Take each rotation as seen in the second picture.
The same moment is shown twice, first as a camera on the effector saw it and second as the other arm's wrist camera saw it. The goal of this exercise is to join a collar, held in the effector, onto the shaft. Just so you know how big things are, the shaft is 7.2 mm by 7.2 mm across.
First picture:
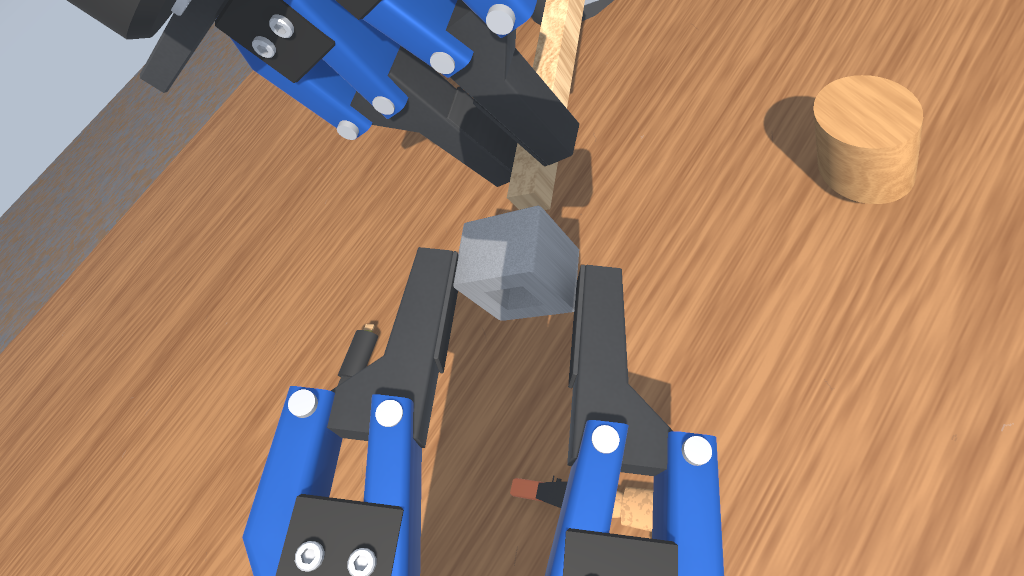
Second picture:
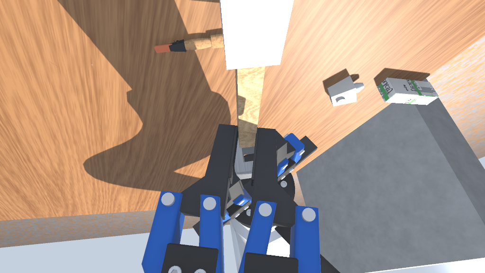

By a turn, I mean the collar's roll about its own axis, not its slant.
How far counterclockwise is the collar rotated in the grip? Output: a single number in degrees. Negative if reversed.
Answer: -31
